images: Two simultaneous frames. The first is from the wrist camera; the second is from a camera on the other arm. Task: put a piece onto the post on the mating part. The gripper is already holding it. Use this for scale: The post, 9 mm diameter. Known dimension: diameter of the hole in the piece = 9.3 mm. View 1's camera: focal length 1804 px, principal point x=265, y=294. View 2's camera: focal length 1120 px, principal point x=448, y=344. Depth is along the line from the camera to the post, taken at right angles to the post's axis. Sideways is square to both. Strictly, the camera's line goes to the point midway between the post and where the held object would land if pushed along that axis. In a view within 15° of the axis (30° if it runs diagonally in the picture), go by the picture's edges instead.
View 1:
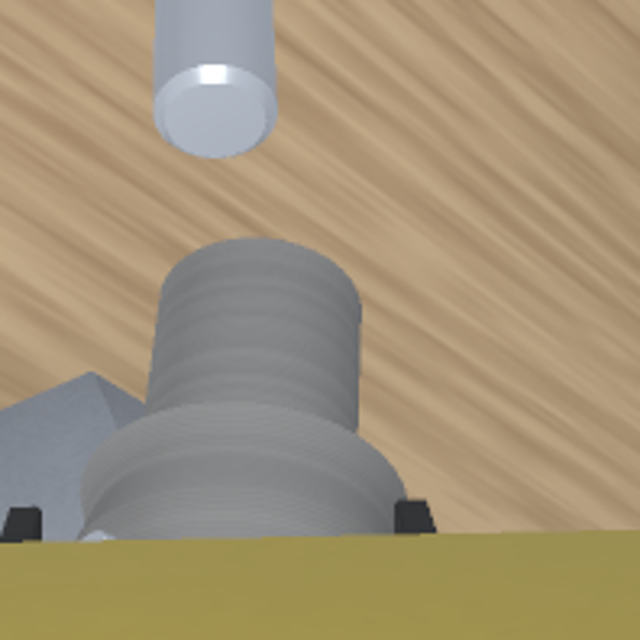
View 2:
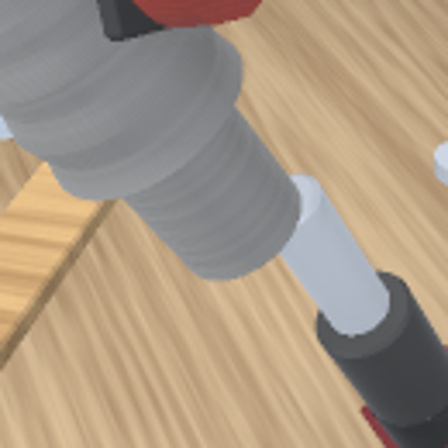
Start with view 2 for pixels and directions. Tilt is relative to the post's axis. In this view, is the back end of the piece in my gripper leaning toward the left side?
Yes
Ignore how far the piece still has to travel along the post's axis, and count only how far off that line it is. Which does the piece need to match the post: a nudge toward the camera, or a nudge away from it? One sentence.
It needs a nudge away from the camera.
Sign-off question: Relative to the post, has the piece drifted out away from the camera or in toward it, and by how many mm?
In toward the camera, 10 mm
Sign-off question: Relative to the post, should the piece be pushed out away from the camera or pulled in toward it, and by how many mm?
Out away from the camera, 10 mm
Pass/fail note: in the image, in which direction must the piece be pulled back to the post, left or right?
Right
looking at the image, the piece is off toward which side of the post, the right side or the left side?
the left side
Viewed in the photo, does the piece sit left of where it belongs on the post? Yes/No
Yes
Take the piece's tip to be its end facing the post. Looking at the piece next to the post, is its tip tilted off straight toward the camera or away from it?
Its tip is tilted off toward the camera.
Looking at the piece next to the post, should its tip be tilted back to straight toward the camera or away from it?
Its tip should be tilted back away from the camera.
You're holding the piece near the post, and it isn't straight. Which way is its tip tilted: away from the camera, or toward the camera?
toward
